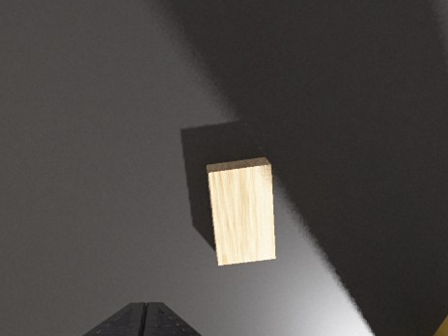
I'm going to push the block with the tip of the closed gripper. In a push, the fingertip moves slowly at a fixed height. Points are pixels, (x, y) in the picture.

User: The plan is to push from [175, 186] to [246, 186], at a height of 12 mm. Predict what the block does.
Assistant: It slides, and turns clockwise by about 35° (seen from above).
